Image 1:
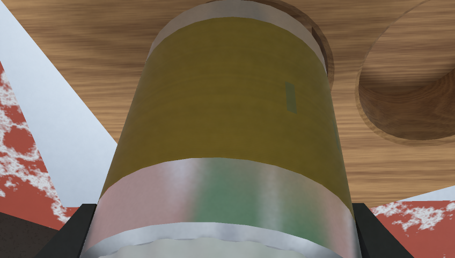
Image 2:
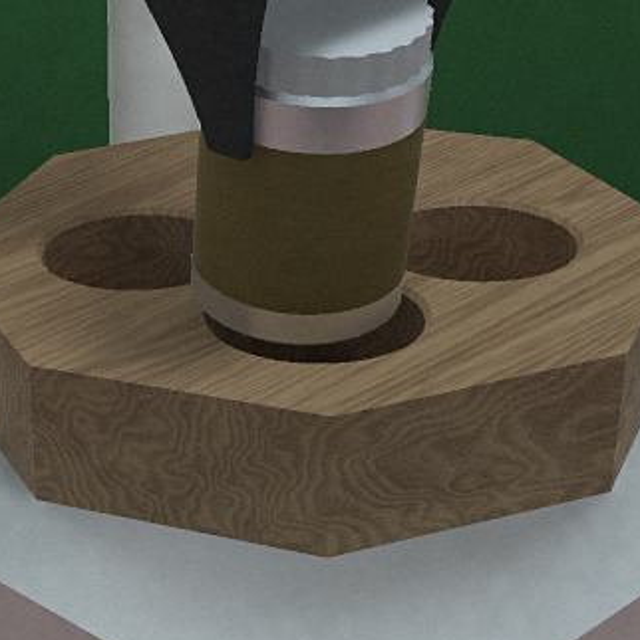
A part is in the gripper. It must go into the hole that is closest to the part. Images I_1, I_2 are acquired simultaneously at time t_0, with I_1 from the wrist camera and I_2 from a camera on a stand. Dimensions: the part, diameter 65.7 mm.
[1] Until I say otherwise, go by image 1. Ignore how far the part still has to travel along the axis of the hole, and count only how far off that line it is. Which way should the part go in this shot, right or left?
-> It should go right.
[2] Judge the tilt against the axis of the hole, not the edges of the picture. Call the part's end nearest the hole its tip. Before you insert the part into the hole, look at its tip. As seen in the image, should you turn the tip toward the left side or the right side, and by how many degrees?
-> The left side, 3.4 degrees
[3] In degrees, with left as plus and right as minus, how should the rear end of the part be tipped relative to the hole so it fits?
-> -3.4°
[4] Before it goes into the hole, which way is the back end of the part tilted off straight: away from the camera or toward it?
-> The back end is tilted 7.6° away from the camera.
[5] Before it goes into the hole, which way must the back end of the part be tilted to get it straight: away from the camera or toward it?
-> The back end must be tilted 7.6° toward the camera.
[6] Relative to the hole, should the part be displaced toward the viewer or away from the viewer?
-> Away from the viewer
